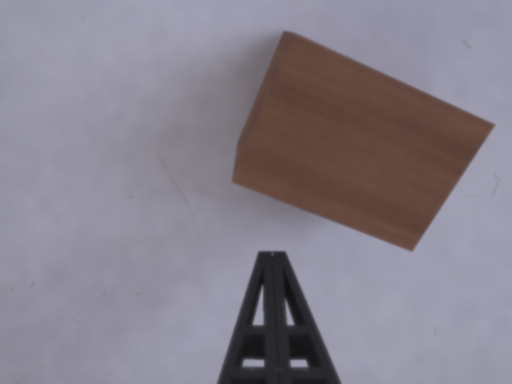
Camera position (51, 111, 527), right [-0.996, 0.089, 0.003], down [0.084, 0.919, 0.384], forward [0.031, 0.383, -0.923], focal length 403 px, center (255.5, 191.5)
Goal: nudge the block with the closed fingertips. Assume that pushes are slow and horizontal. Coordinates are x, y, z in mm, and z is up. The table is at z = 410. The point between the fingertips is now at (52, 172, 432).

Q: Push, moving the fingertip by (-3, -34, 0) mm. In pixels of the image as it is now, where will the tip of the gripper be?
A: (273, 137)

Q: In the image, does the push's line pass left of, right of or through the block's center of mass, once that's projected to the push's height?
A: Left of it

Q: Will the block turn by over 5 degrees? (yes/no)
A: yes
